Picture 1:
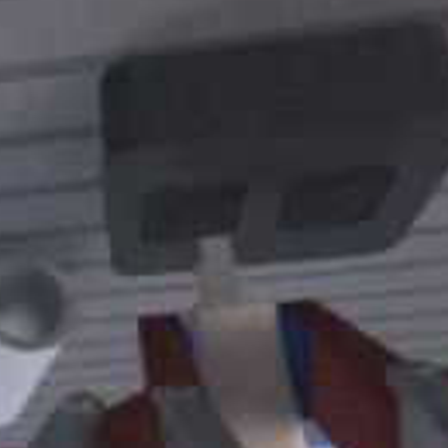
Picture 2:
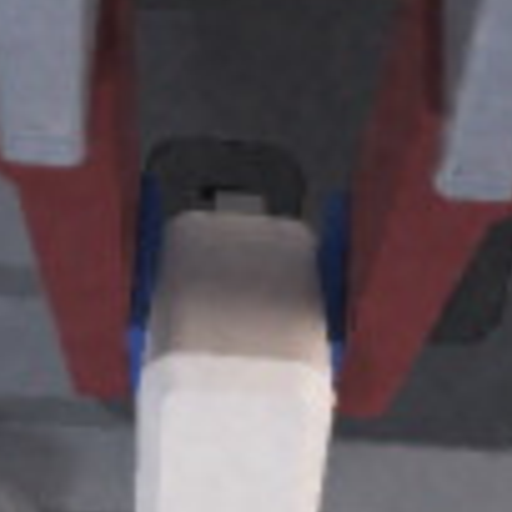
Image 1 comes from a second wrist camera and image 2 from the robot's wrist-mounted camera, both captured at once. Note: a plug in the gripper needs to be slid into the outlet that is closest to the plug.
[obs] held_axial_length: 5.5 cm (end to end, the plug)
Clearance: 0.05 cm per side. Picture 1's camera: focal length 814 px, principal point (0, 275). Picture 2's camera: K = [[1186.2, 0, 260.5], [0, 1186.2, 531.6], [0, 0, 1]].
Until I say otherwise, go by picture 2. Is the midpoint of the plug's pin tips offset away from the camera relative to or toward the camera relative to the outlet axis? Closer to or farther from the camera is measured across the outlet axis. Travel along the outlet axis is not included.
toward

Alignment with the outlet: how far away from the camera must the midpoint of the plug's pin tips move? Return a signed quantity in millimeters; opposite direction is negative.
+4

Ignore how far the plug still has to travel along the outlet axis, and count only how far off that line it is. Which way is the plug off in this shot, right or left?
It's off to the right.

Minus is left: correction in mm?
-2 mm

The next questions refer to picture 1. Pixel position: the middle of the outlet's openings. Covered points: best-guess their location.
(191, 214)

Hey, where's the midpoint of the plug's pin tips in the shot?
(210, 248)

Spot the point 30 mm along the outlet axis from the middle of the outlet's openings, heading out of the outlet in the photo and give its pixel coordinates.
(210, 333)

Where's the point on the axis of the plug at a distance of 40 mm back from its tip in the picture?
(242, 425)

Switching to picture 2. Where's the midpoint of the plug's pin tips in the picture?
(236, 242)

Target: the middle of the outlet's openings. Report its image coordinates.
(219, 236)

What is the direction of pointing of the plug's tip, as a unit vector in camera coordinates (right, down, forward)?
[-0.01, -0.62, 0.79]

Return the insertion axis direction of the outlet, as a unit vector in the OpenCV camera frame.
[0.01, -0.59, 0.81]

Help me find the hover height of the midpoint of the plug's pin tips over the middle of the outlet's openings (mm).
11 mm

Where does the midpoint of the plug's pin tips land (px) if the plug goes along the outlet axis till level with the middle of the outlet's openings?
(237, 211)

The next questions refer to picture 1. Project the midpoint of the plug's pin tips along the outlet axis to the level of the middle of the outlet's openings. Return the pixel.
(203, 204)

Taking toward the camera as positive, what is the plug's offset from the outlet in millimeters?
4 mm

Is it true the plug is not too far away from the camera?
Yes

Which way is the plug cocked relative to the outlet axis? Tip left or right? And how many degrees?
left, 1 degree
